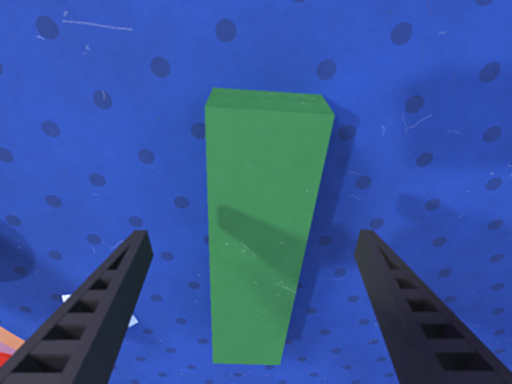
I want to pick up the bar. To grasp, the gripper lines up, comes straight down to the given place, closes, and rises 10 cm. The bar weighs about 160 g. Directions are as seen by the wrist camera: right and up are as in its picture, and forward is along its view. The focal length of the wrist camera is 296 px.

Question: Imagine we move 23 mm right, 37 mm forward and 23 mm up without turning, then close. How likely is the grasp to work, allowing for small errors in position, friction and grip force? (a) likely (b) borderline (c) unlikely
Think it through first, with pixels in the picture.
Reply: Open fingertips: (233, 176) and (380, 176)
Their height above the table: 10 mm
Way in: a finger hits the bar at (220, 183).
Answer: c
